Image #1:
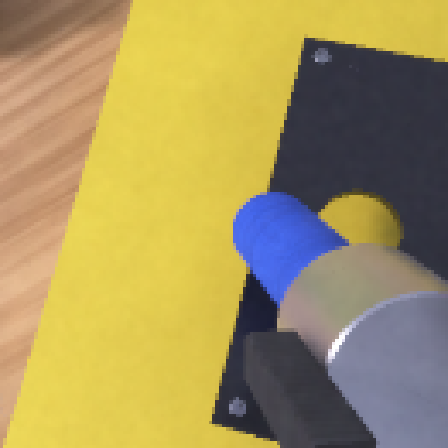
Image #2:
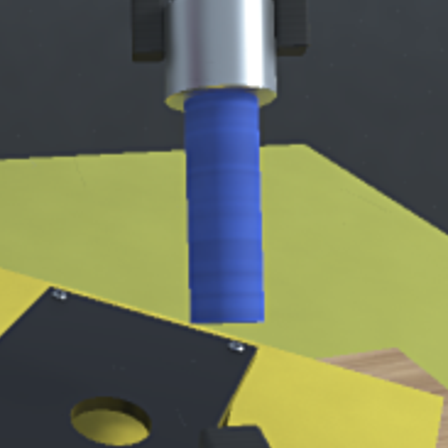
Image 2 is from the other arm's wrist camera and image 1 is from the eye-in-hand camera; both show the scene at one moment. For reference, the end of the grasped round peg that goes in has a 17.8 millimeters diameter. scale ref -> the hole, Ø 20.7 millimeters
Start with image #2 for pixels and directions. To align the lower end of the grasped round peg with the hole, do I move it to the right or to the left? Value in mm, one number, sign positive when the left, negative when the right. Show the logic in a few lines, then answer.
Tip at (227, 322), hole at (111, 420)
Gap along the axis ≈ 28.8 mm
Pushed straight in, it lands at (206, 419)
Its miss has a component of 94.0 px to the right
Scale that way ≈ 3.97 px/mm
Offset = 94.0 / 3.97 = 23.7 mm
Answer: 23.7
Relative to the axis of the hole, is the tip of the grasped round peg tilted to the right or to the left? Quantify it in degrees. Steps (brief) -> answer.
Tip at (227, 322)
50 mm back along its center line: (221, 118)
If it were straight, that would be at (268, 125)
The difference has a component of 44.8 px to the left
At about 4.37 px/mm, that's 44.8 / 4.37 = 10.3 mm
Its top leans asin(10.3 / 50) = 12° that way, so its tip points to the right
Answer: 12 degrees right
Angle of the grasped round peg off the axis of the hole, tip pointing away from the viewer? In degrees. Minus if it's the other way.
-30
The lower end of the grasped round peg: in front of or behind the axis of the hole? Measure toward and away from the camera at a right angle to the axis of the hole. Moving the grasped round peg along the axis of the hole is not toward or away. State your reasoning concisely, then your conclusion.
Image #2: tip at (227, 322), hole at (111, 420)
Image #1: tip at (271, 229), hole at (359, 229)
Let g be the gap along the axis, d the offset away from image #2's camera, and s the offset to the right in image #2
s ≈ 23.7 mm
In image #2 it looks 27.6 mm out along the axis: 0.82 g + 0.57 d - 0.03 s = 27.6
In image #1 it looks -10.1 mm out along the axis: 0.29 g - 0.81 d - 0.5 s = -10.1
Solving: g = 28.8 mm, d = 8.2 mm
Answer: behind
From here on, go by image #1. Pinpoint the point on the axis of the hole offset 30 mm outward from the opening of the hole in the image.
(381, 195)
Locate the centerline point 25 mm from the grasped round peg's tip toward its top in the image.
(304, 264)
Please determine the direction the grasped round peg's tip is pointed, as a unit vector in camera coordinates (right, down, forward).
[-0.02, -0.28, 0.96]
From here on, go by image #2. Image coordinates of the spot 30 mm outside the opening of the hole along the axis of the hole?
(127, 316)
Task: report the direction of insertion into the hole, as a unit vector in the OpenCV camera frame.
[-0.10, 0.87, 0.48]
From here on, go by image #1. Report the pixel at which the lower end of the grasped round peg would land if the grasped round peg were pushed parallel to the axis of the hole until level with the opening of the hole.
(263, 257)
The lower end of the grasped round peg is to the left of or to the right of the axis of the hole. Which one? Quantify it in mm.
24.2 mm left
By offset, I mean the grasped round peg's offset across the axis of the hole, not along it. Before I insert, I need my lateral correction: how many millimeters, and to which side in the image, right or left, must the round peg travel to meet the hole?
24.2 mm, right
